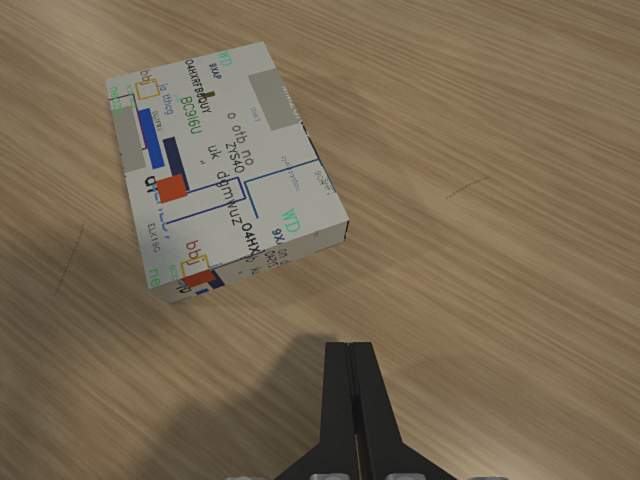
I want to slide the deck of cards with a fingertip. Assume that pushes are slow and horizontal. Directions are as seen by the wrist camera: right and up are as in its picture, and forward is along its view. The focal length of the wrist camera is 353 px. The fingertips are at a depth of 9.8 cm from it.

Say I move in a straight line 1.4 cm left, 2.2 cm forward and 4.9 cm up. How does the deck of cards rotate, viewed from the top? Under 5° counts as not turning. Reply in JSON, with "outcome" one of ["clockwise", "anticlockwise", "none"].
{"outcome": "anticlockwise"}

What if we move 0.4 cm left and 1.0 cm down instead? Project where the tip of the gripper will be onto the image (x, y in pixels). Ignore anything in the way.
(334, 399)
